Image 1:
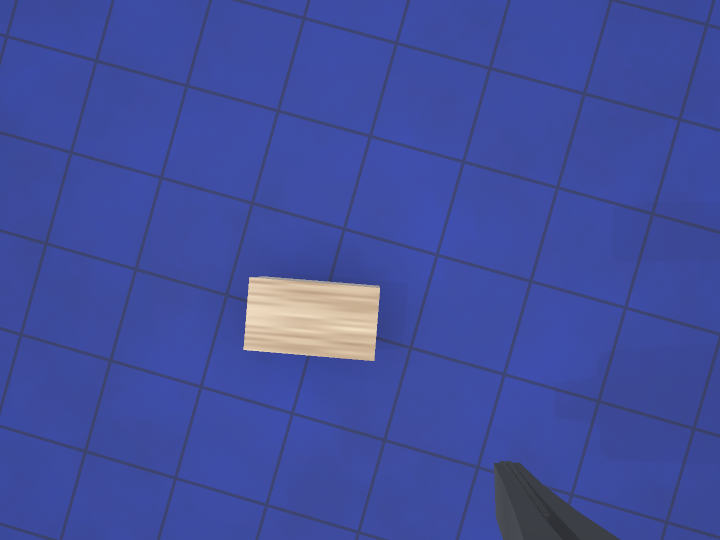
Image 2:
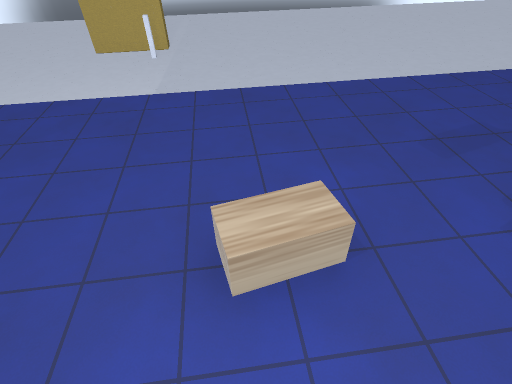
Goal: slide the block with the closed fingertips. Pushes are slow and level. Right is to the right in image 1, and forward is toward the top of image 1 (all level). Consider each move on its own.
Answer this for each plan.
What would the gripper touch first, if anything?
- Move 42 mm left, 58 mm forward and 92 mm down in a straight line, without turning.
The block
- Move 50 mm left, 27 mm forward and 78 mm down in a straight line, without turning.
The block
